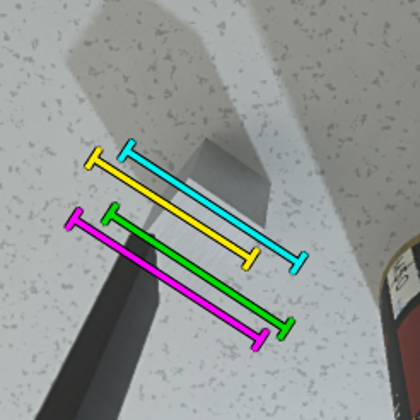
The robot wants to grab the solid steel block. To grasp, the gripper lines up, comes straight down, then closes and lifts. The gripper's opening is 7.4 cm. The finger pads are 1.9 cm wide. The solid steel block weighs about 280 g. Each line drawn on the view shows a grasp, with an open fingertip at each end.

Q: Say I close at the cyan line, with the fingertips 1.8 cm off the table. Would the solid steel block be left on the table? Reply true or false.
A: false
